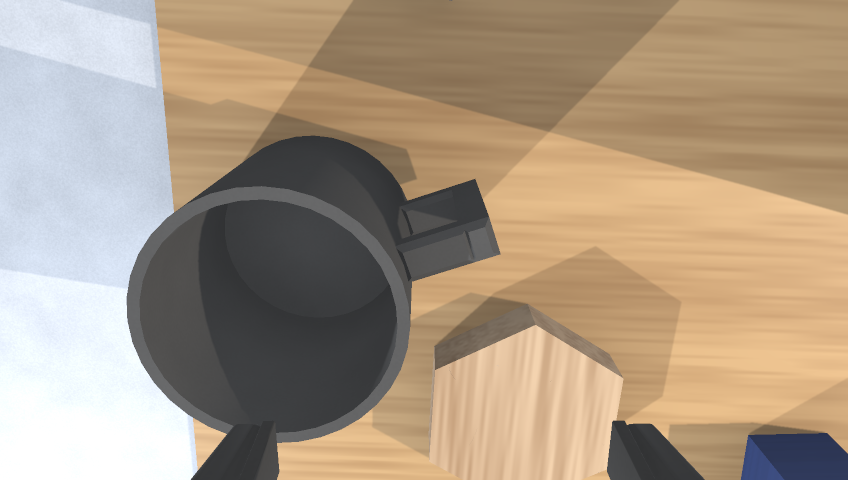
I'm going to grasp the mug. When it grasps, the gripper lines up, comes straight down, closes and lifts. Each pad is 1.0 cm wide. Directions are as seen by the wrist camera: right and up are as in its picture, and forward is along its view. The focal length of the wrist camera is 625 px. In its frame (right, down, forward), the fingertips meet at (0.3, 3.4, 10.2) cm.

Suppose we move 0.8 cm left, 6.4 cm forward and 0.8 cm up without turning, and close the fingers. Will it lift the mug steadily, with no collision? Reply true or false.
false

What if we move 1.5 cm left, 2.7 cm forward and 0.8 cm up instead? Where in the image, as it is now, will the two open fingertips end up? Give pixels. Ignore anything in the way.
(234, 365) and (496, 365)

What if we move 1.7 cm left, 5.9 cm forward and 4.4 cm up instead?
(266, 197) and (476, 197)
